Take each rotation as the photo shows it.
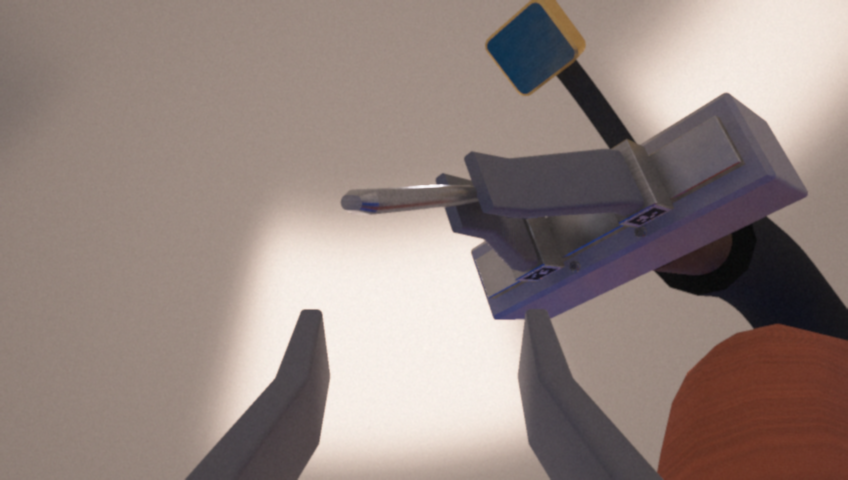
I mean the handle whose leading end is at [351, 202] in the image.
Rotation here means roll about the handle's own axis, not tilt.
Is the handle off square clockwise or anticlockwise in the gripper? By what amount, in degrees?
Clockwise, 30.8°
